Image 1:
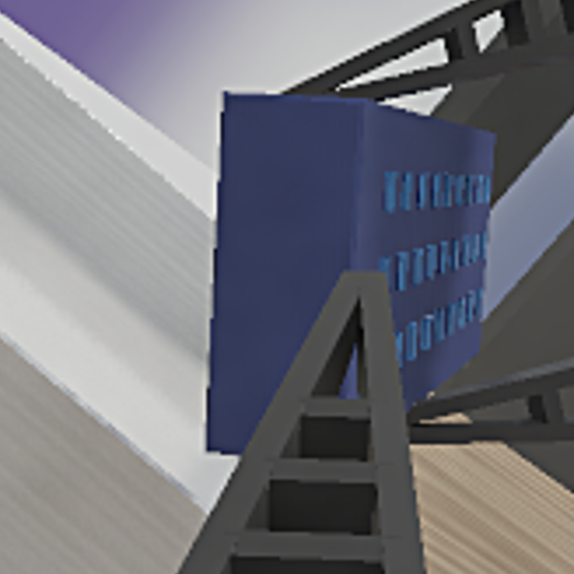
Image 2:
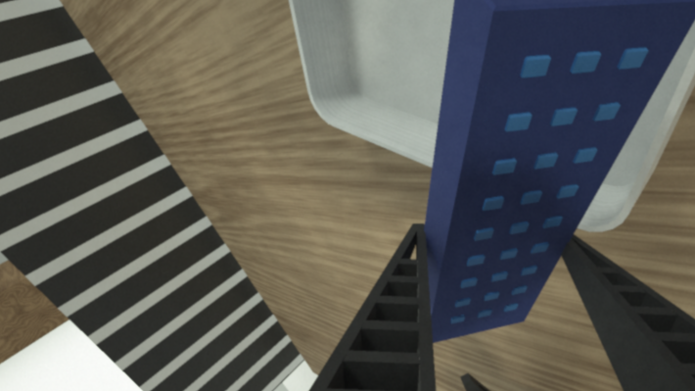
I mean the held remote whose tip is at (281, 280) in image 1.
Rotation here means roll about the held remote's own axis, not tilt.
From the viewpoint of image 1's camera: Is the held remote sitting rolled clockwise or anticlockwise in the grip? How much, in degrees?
clockwise, 17 degrees
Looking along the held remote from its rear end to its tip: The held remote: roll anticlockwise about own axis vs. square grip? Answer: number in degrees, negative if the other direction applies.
17
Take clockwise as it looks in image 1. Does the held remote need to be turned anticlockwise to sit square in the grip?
yes
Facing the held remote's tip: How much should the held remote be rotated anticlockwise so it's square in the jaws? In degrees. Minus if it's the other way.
17
